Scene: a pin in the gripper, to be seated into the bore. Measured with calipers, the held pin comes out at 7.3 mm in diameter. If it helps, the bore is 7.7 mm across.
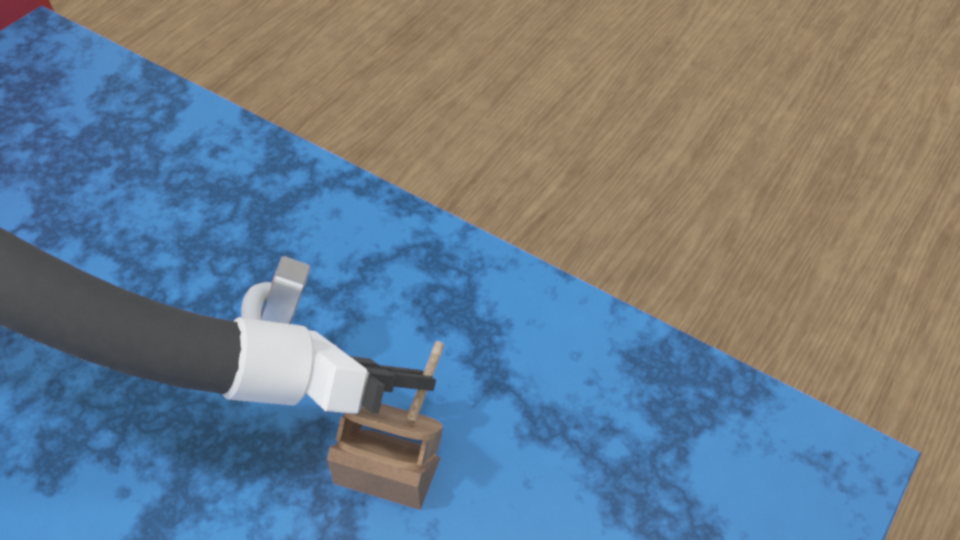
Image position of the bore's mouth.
x=409, y=425

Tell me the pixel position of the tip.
x=410, y=421

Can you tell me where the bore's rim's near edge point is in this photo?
x=409, y=426

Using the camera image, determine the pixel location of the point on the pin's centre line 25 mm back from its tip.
x=422, y=389

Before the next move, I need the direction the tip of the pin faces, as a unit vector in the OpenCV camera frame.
[-0.35, 0.92, -0.16]

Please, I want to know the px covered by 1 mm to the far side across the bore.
0.4

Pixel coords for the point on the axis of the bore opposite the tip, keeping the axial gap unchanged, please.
x=410, y=422

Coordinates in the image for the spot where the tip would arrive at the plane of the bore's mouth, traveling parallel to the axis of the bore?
x=409, y=423

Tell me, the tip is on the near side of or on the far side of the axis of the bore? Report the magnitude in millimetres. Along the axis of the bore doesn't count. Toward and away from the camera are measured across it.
Hard to tell from this view: somewhere between 1 mm to the near side and 11 mm to the far side. A closer look or another angle would help.

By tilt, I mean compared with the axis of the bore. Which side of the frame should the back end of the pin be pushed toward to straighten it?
Left

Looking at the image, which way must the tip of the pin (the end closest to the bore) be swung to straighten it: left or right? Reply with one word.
right

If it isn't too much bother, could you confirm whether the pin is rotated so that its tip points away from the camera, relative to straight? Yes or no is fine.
No

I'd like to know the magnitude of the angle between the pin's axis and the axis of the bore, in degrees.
16
